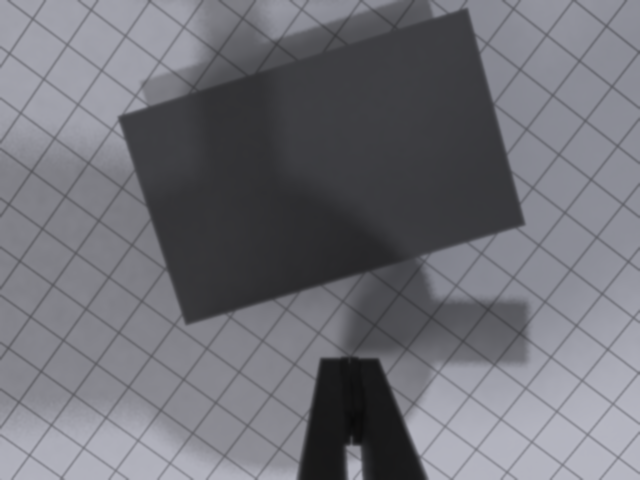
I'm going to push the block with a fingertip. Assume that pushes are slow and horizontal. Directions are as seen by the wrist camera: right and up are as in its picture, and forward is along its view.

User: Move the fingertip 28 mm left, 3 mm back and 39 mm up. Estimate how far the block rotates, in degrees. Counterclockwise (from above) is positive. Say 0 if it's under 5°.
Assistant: -31

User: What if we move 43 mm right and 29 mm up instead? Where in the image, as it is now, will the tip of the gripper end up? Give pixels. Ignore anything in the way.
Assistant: (521, 256)

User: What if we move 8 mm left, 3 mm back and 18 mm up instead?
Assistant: (316, 302)

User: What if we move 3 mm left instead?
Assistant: (338, 373)
